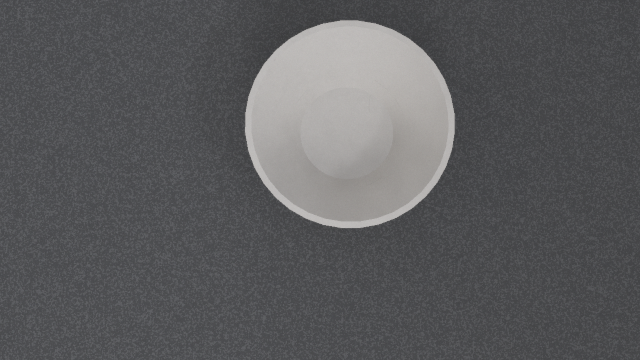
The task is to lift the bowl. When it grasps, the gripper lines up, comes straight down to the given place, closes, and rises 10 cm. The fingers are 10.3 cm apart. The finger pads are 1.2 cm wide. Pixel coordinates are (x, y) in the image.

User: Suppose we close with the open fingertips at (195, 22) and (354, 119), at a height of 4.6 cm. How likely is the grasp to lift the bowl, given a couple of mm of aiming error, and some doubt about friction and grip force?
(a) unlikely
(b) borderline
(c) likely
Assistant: a
